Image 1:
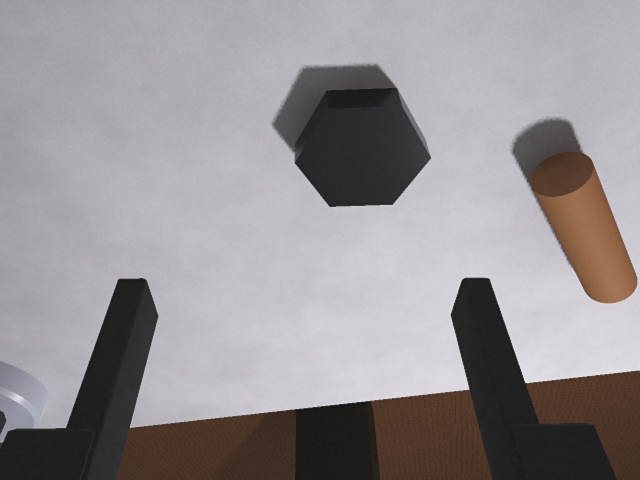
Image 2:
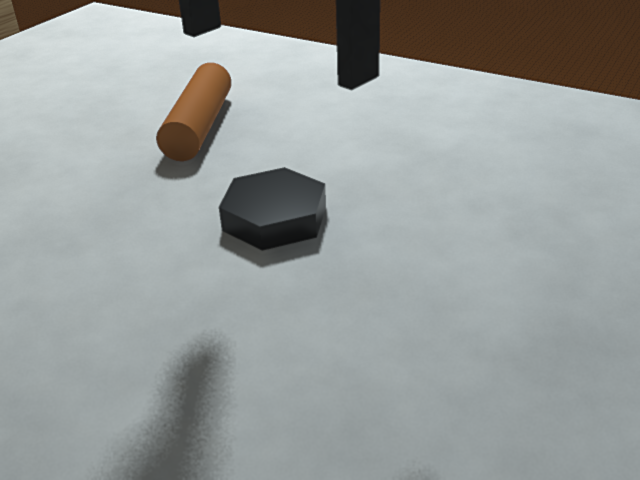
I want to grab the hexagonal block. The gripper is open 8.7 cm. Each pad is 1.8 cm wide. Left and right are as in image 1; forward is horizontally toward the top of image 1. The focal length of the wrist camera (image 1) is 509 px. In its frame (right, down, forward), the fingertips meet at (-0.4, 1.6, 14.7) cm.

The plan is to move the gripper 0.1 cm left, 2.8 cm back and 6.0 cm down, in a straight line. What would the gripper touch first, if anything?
Nothing

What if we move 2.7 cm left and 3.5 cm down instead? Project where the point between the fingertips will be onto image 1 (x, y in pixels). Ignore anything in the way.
(225, 217)

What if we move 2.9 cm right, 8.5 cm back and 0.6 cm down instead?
(380, 414)

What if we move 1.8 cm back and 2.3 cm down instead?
(306, 276)

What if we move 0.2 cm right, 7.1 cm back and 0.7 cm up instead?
(314, 431)

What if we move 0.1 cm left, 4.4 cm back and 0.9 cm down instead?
(306, 354)

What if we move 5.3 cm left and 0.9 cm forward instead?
(113, 279)

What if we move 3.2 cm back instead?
(307, 357)

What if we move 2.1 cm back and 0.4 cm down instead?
(306, 326)
